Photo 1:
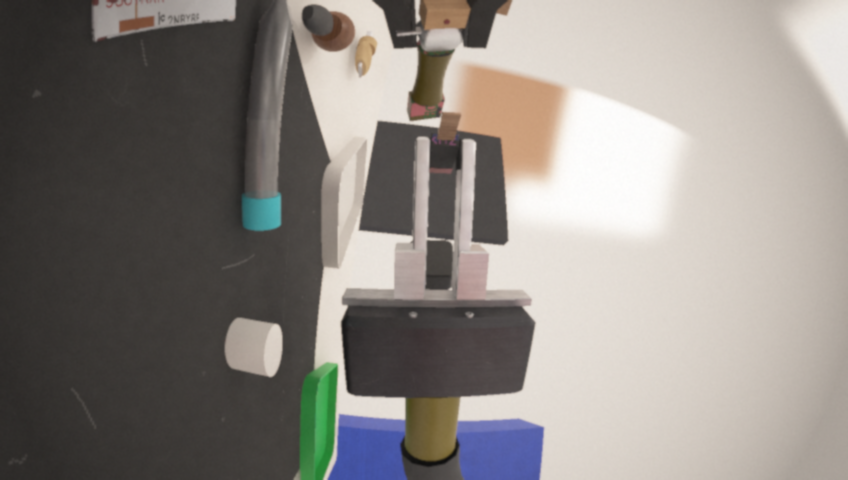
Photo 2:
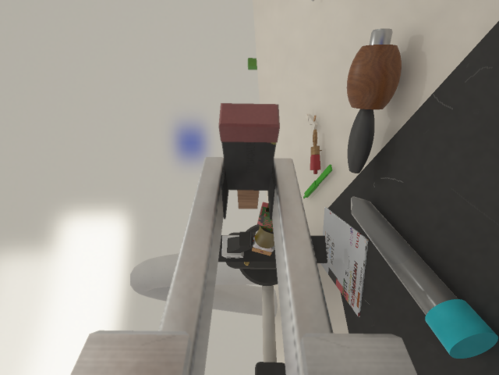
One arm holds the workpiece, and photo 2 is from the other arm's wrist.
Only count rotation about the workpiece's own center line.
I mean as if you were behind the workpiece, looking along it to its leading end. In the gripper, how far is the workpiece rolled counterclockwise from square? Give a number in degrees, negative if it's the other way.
13.0
